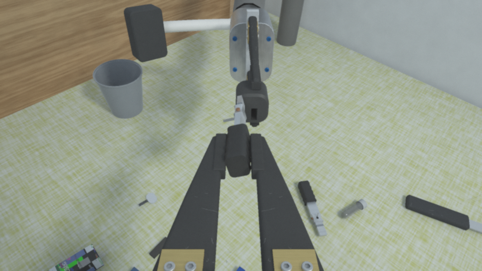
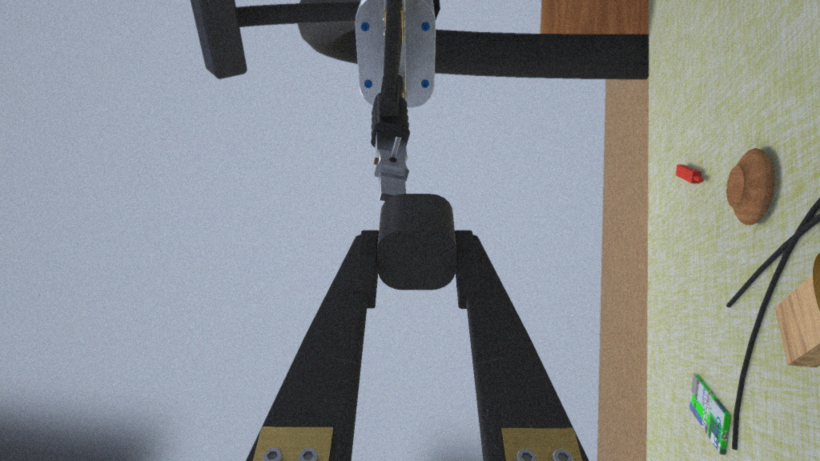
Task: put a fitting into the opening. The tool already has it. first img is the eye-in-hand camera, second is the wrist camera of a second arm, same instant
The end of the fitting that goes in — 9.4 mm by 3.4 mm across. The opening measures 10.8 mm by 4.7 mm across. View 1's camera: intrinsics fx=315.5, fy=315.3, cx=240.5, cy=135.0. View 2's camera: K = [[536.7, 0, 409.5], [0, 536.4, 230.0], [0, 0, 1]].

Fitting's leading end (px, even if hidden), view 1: [241, 100]
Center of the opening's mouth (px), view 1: [254, 114]
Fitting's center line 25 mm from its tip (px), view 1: [240, 117]
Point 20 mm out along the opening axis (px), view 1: [255, 129]
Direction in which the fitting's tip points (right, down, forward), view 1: [0.02, -0.55, 0.84]
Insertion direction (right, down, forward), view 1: [0.00, -0.59, 0.80]
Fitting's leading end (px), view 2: [392, 198]
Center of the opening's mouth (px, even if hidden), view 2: [427, 224]
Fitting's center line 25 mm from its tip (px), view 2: [391, 163]
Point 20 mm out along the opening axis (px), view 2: [426, 195]
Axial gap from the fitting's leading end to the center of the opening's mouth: 0.0015 m
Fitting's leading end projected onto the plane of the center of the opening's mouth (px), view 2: [392, 201]
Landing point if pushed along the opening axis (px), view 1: [241, 99]
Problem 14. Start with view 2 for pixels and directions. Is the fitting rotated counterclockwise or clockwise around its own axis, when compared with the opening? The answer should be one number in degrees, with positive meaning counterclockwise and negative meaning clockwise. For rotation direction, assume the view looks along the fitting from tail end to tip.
15
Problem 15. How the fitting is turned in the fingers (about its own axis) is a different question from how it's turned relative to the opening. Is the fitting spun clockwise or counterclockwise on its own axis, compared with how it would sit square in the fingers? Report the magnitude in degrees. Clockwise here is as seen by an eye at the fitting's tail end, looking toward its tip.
Counterclockwise, 15°
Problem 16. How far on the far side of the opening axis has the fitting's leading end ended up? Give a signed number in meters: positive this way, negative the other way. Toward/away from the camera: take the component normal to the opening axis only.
-0.0101
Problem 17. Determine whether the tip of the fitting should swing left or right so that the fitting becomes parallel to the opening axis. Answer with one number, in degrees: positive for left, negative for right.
3
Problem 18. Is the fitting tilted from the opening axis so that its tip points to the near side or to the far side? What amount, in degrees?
Far side, 2°
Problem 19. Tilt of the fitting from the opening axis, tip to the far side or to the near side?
Far side
